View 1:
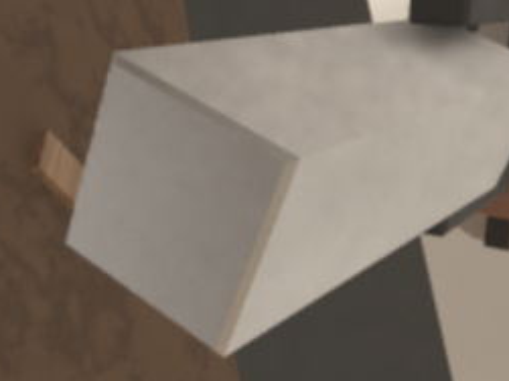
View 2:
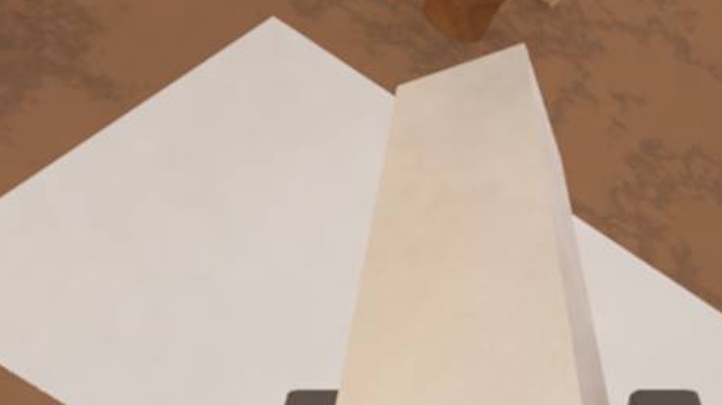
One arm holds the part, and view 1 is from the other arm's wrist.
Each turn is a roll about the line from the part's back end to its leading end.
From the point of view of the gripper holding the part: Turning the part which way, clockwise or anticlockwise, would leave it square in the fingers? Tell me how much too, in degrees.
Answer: clockwise, 19°

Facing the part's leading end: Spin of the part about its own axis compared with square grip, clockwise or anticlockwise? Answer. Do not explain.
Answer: clockwise

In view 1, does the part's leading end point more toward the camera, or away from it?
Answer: toward
